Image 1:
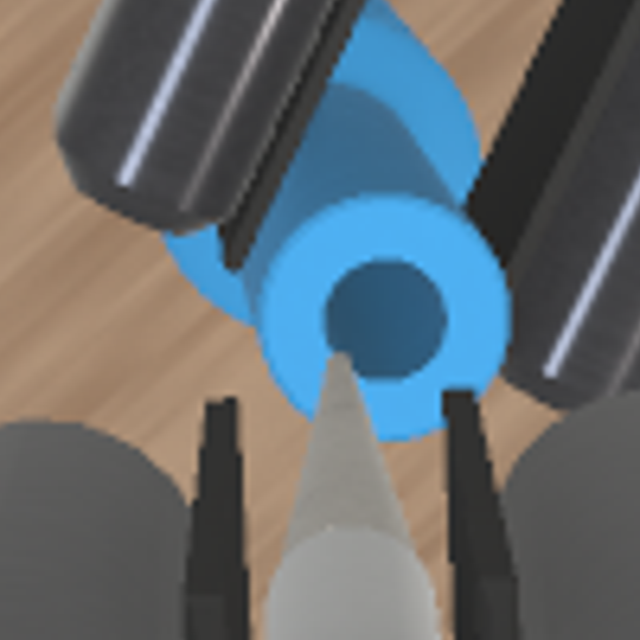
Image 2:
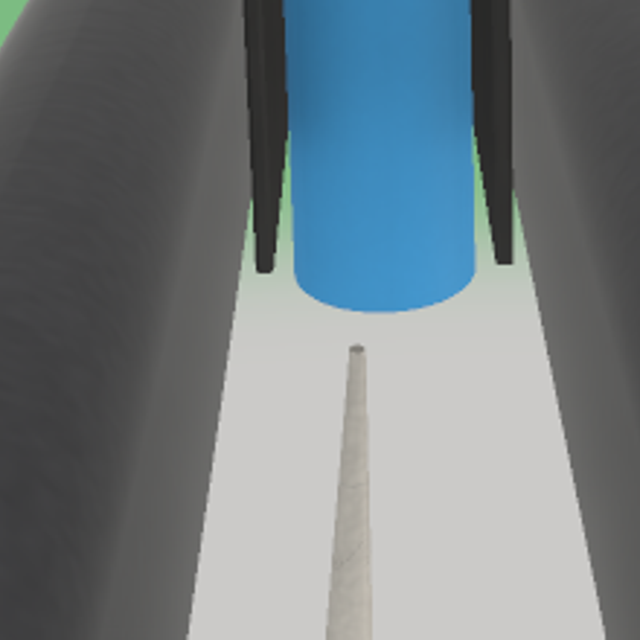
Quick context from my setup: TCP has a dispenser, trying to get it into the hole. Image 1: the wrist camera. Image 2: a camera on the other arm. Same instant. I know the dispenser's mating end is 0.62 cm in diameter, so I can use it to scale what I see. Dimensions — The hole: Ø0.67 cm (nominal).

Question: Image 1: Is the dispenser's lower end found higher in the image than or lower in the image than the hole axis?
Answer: Lower

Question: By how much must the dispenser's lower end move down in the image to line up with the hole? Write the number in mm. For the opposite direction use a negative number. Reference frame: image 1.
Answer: -1

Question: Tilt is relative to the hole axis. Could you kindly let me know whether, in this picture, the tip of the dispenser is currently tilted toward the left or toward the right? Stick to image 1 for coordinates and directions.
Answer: The tip is tilted toward the right.
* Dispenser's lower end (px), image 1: x=338, y=364
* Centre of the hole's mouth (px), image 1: x=385, y=320
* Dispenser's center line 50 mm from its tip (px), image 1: x=351, y=610
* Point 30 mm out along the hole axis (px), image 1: x=440, y=437
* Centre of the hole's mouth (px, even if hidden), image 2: x=385, y=275
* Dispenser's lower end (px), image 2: x=357, y=349
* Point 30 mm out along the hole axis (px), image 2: x=395, y=633
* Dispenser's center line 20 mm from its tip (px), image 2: x=350, y=579
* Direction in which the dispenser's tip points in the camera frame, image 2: [0.03, -0.98, -0.22]
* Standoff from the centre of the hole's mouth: 7 mm
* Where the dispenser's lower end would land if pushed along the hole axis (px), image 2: x=354, y=264
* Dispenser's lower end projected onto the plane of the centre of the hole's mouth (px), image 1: x=329, y=340
